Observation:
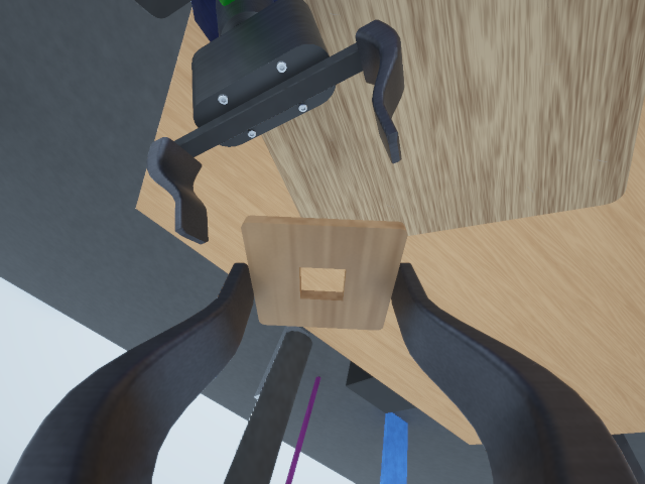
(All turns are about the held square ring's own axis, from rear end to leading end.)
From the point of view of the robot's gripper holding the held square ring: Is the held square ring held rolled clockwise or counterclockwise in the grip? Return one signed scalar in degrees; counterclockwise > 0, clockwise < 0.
-1
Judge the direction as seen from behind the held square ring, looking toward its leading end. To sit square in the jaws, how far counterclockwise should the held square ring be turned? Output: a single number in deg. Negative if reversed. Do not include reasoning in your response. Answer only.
1
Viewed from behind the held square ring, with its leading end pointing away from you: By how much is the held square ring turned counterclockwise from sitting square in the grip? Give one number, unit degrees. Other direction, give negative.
-1
